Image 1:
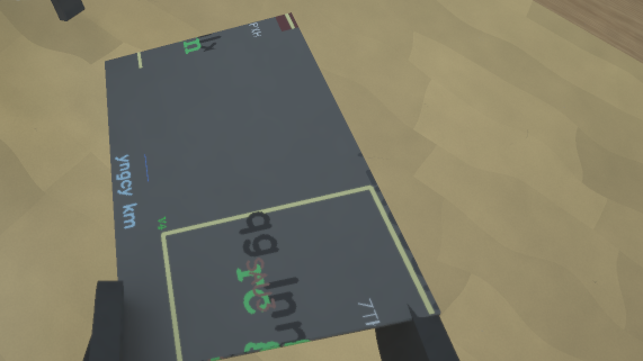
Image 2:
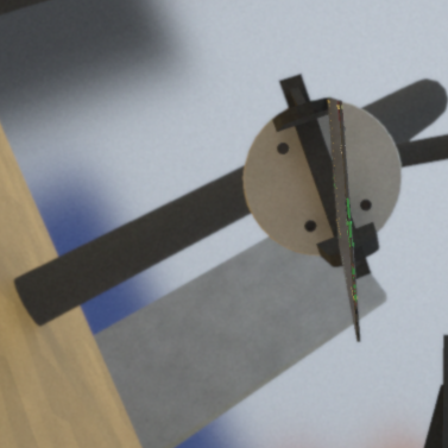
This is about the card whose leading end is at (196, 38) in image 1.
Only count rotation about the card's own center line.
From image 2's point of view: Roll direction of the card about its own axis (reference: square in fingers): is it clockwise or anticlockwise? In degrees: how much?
14.6° clockwise

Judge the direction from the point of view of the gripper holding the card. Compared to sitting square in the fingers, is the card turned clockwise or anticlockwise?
anticlockwise

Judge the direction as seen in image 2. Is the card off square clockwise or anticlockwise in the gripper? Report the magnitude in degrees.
14.6° clockwise

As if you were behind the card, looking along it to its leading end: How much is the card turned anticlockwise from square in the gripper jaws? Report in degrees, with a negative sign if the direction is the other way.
14.6

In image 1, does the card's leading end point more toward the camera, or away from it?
away
